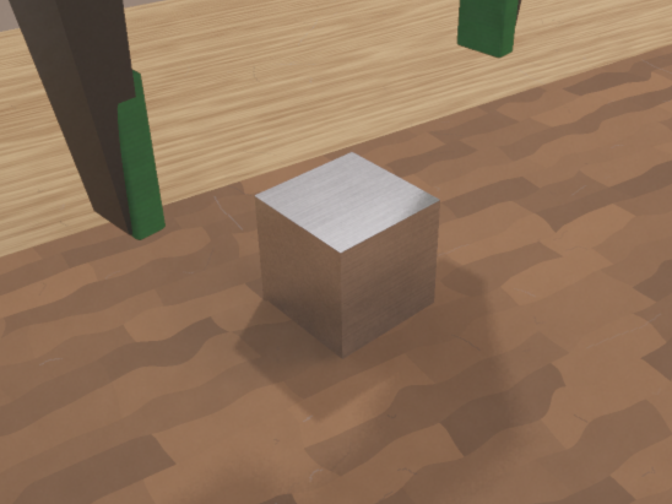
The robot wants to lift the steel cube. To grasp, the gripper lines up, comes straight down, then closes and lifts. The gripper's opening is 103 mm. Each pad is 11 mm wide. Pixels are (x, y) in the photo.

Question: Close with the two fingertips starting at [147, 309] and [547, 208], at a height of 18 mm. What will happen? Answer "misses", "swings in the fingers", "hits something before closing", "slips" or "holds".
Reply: holds
